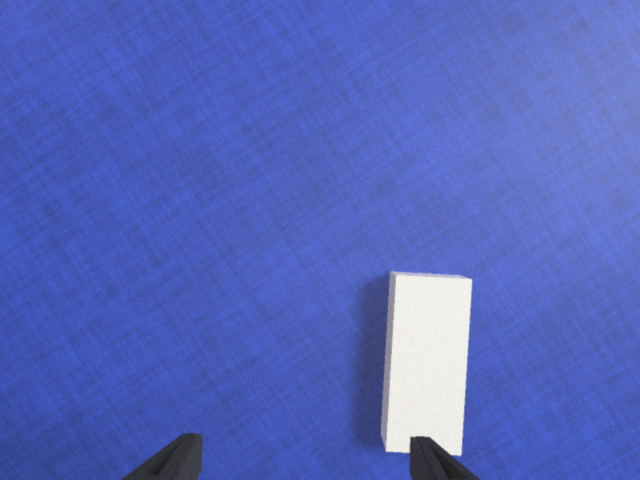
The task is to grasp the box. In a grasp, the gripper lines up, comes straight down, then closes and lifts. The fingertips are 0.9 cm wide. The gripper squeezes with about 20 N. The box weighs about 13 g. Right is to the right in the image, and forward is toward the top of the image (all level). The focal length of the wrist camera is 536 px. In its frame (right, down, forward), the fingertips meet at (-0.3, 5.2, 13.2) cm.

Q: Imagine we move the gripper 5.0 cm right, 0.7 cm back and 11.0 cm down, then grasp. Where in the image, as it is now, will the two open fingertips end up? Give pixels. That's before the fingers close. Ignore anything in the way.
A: (365, 365) and (478, 366)

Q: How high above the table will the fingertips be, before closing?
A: 1.5 cm

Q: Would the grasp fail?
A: No

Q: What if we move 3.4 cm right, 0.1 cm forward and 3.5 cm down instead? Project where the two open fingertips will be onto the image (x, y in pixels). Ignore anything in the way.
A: (336, 403) and (500, 405)

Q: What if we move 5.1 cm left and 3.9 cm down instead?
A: (68, 400) and (227, 402)

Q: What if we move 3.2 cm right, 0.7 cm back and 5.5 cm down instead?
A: (328, 406) and (474, 408)

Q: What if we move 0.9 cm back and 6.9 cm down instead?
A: (242, 400) and (378, 401)
